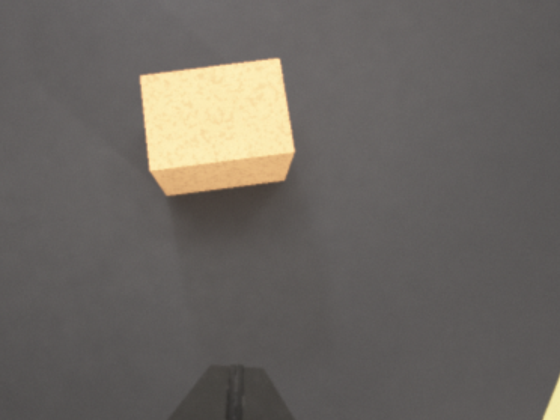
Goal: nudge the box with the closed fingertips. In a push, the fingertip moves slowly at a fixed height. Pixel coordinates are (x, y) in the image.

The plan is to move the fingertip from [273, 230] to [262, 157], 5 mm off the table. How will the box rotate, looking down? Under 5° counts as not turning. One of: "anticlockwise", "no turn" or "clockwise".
anticlockwise
